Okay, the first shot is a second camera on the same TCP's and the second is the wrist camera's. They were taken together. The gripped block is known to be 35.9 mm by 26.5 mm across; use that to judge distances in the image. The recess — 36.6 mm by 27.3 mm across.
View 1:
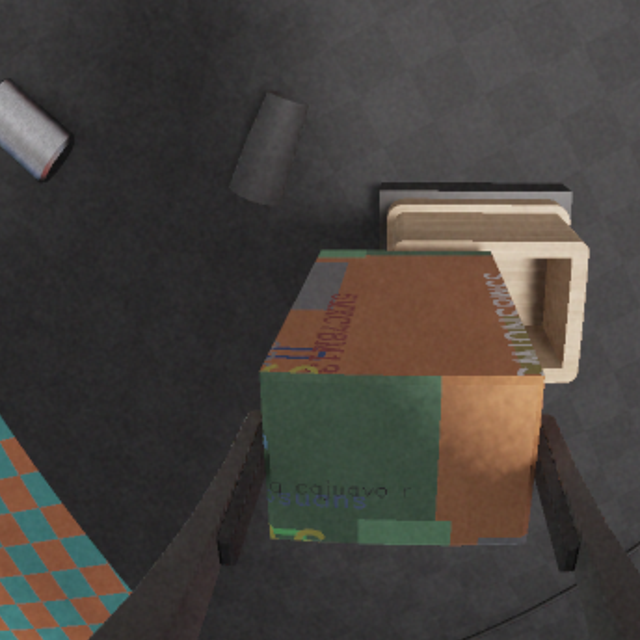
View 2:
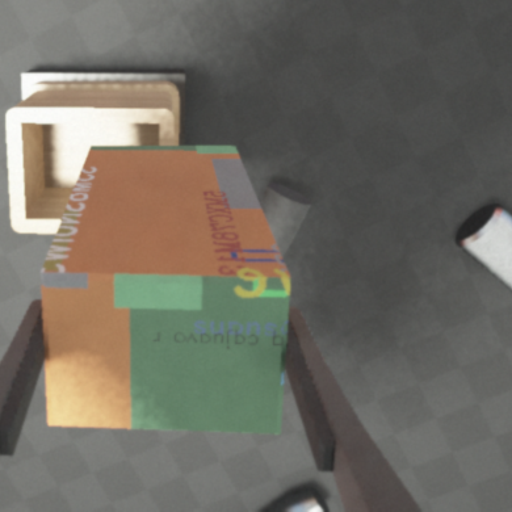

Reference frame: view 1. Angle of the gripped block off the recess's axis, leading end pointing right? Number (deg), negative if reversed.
0
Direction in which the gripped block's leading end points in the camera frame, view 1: [0.09, -0.17, 0.98]
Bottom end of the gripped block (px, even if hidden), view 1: (405, 309)
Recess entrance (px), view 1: (489, 315)
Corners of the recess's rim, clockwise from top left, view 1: (409, 257), (572, 257), (562, 368), (407, 369)
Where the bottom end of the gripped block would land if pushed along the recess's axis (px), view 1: (405, 299)
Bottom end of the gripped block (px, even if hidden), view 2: (162, 194)
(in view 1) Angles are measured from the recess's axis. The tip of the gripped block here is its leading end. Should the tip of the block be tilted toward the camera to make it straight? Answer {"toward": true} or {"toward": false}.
{"toward": true}
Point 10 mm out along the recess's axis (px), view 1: (494, 332)
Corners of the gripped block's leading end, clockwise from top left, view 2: (94, 147), (231, 148), (227, 240), (96, 237)
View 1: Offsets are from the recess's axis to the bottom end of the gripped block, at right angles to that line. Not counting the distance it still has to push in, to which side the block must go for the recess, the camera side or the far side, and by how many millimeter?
To the far side, 7 mm.
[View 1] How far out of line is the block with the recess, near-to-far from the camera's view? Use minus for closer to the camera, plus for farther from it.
-7 mm
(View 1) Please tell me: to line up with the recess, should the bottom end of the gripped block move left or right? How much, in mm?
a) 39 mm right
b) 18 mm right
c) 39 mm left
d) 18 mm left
b
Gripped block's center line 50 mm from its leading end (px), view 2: (162, 300)
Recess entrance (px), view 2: (90, 172)
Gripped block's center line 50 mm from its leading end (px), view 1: (402, 415)
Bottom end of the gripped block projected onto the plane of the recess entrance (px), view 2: (162, 186)
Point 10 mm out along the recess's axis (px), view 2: (85, 184)
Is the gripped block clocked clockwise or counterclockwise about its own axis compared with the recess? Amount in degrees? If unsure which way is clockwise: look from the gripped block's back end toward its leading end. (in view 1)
0°
